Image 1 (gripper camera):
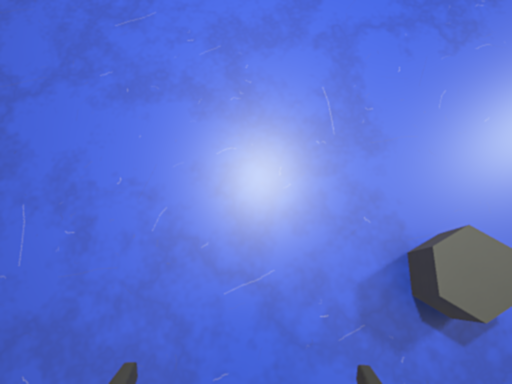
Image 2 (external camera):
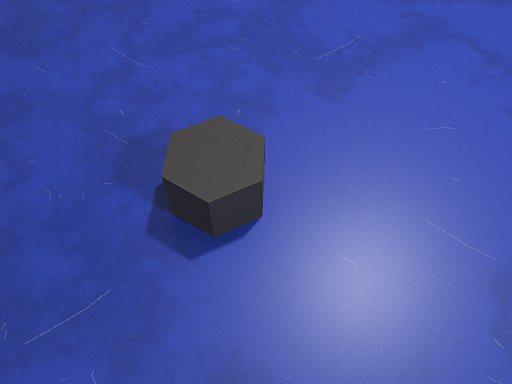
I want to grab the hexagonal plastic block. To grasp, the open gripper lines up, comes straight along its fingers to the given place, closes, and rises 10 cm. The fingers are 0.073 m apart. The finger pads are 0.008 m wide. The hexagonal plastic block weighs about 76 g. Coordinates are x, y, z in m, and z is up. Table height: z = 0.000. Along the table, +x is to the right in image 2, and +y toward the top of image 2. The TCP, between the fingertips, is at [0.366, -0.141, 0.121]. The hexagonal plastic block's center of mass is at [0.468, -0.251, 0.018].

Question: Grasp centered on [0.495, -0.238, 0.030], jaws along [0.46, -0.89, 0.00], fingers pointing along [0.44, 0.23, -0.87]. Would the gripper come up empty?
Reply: Yes.
